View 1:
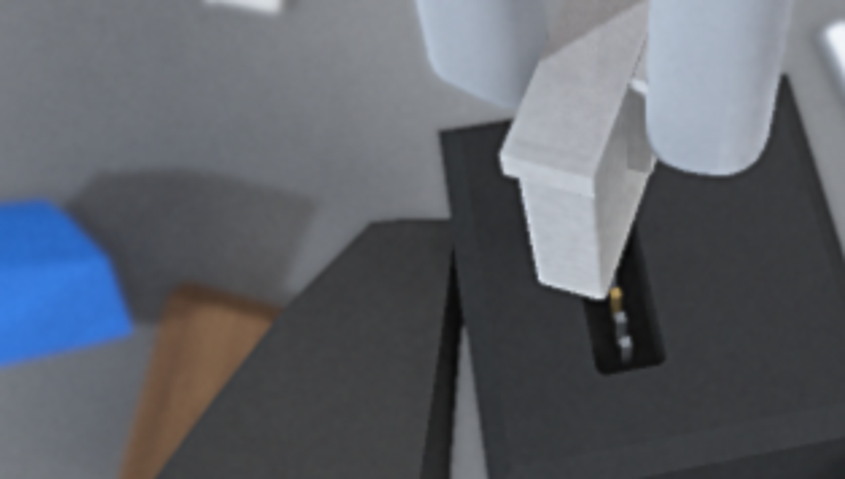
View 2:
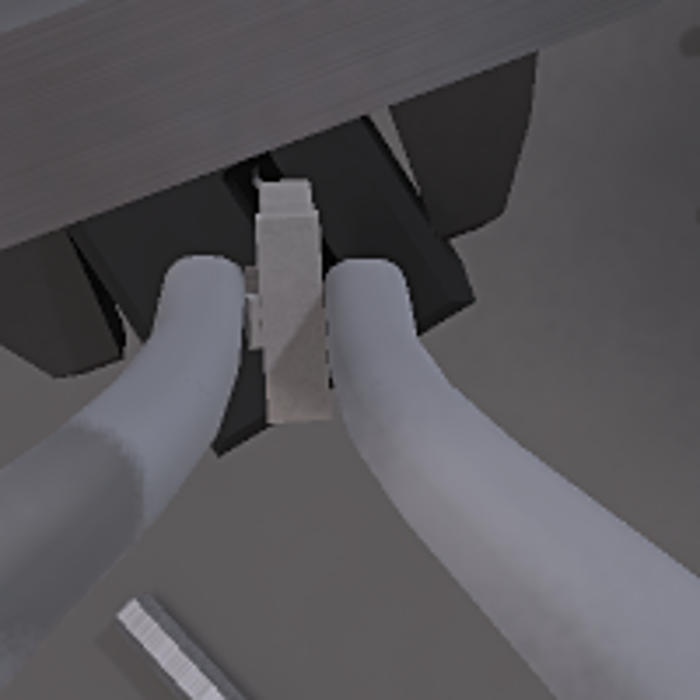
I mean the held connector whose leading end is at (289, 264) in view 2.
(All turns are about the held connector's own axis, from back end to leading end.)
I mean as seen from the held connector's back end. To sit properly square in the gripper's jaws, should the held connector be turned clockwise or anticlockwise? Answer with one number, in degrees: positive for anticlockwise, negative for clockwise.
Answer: -4.4

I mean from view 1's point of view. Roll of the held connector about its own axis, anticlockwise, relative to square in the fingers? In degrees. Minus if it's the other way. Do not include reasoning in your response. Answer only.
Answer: 4.4
